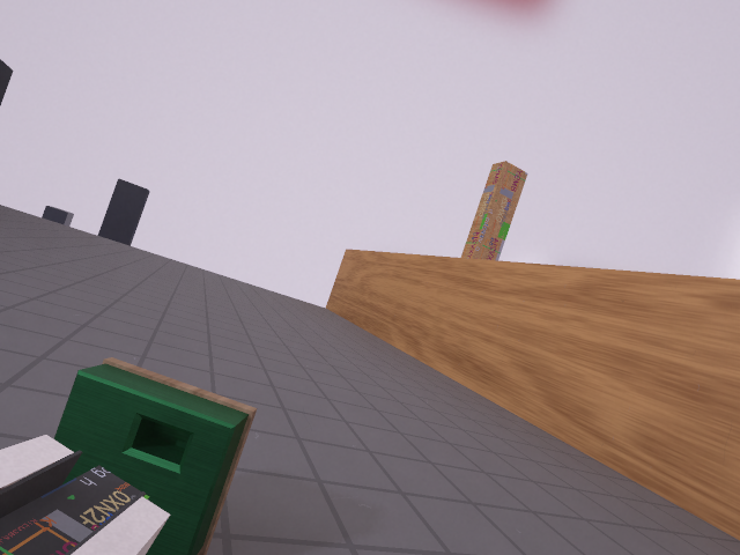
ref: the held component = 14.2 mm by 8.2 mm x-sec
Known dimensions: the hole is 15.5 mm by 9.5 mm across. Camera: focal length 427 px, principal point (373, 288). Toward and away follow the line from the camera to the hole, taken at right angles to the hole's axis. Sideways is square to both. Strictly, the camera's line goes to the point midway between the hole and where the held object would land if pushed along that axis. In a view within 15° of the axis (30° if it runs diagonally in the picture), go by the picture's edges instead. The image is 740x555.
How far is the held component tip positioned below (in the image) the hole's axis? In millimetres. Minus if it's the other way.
5.0

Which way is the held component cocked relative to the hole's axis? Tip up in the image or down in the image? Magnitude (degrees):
down, 1°

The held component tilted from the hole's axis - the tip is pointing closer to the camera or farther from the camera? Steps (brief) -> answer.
If it were straight, the held component would be seen about 37° from end-on
It's seen about 31° from end-on
Its rear end leans 37 - 31 = 6° closer to the camera, so its tip points farther from the camera
So: farther

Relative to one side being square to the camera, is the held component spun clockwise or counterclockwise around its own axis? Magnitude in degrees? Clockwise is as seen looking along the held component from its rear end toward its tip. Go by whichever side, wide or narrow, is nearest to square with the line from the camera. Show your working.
Across its tip, its midline runs from (93, 481) to (138, 509)
Square to the camera, that would run from (101, 473) to (130, 517)
So it's rolled about 23° counterclockwise
So: counterclockwise, 23°

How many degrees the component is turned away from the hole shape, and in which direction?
13° clockwise

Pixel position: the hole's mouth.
(158, 443)

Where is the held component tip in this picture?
(115, 495)

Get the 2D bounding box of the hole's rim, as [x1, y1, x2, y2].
[128, 419, 187, 467]

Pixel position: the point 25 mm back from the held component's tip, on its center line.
(42, 547)

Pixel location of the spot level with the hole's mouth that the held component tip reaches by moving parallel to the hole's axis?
(167, 456)

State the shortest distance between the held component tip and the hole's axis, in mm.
5.0 mm
